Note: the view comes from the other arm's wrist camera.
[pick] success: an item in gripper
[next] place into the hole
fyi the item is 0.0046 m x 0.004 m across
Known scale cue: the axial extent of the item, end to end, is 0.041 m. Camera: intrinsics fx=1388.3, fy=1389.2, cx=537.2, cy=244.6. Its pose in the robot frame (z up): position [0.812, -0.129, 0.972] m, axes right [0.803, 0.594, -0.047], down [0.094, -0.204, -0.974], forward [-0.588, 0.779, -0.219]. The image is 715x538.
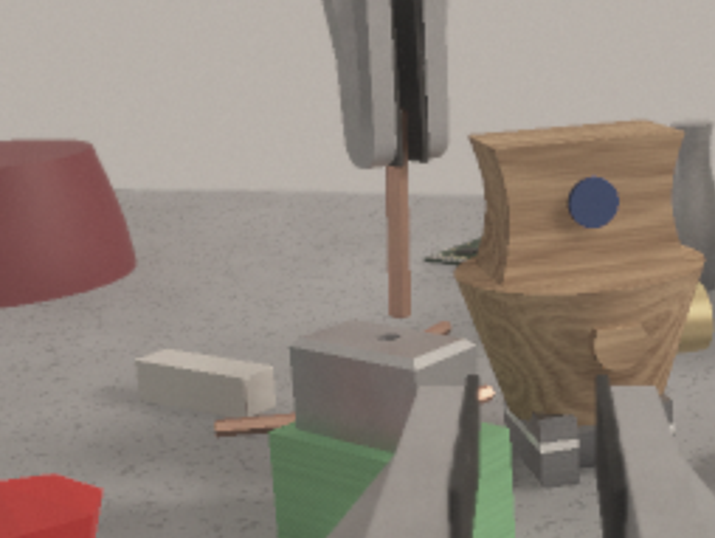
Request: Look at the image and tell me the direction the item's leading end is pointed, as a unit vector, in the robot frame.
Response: [0.00, -0.07, -1.00]
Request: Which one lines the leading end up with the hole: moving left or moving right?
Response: left
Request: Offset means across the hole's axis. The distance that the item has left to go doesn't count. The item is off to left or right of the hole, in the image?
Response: Right
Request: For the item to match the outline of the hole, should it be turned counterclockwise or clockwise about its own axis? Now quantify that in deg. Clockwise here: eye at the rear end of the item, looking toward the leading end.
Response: Can't tell exactly from this view: somewhere between 14° clockwise and 43° counterclockwise. A closer look or another angle would help.
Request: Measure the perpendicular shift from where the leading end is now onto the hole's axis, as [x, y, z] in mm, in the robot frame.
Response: [-0.9, -2.8, 0.0]
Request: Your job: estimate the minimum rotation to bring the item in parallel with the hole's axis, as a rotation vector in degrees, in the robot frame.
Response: [4, 0, 0]
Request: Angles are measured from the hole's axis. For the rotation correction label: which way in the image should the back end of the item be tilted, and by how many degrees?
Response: Left, 3°
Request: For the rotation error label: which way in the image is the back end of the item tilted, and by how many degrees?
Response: Right, 3°
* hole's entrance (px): (388, 337)
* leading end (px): (400, 316)
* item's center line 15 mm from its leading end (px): (398, 242)
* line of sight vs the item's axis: 78°
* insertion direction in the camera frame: [0.05, 0.97, 0.22]
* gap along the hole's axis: 3.7 mm
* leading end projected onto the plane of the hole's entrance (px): (401, 334)
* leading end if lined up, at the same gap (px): (387, 319)
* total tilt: 4°
